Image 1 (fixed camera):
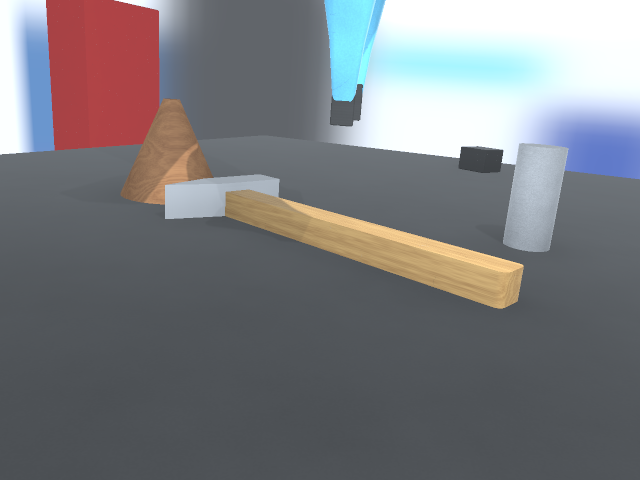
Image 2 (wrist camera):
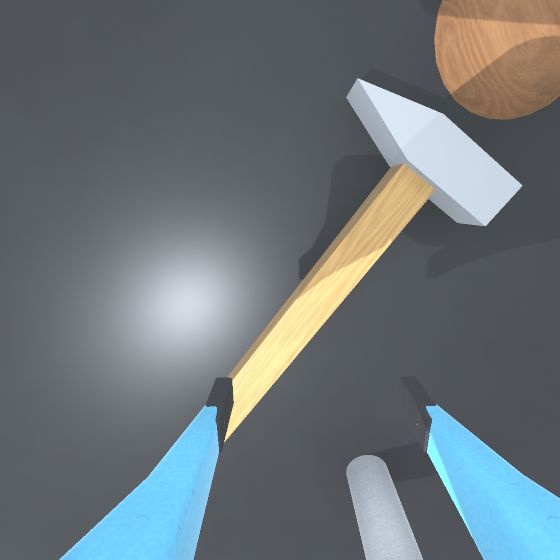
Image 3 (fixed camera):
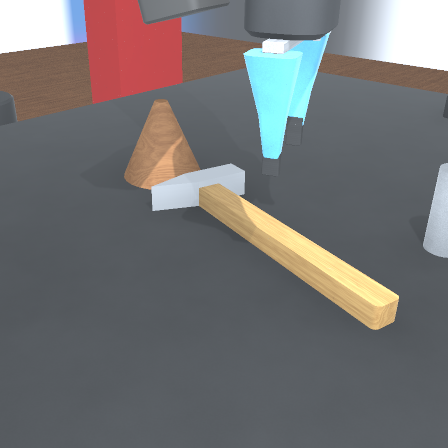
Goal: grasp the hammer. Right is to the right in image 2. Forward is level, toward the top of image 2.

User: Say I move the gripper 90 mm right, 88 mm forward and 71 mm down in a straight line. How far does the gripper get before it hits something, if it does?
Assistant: About 95 mm
